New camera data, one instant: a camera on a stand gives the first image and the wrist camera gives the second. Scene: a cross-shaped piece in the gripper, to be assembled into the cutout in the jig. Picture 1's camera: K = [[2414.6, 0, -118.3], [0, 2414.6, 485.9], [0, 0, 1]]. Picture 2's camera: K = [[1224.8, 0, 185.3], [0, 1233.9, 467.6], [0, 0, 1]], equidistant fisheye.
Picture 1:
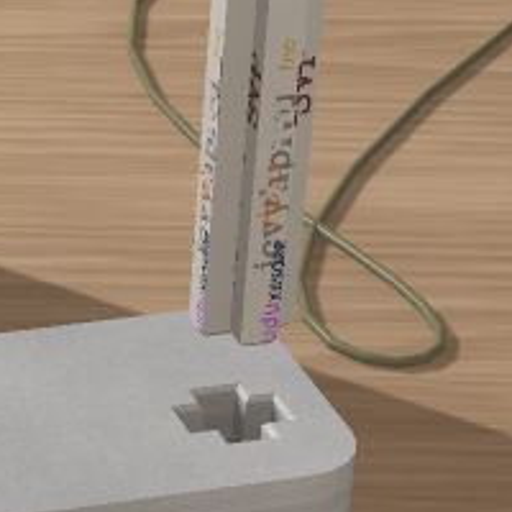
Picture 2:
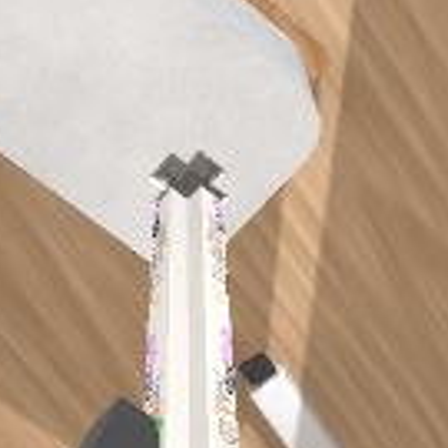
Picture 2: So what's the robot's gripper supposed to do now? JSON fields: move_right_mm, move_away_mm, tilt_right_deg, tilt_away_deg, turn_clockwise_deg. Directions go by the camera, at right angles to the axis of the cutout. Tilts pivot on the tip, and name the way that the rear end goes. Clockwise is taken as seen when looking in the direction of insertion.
{"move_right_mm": 0.0, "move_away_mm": 0.0, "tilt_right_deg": 0, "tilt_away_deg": 0, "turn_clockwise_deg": 0}
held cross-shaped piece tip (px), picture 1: x=240, y=325
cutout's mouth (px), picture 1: x=233, y=412
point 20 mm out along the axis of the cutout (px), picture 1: x=243, y=282
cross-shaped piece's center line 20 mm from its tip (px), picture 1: x=251, y=189
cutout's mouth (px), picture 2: x=188, y=188
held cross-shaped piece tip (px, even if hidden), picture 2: x=189, y=215
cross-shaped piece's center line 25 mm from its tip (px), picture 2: x=189, y=274
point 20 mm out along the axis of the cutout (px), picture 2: x=189, y=229
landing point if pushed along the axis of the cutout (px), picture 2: x=189, y=188
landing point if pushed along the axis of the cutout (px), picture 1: x=233, y=412
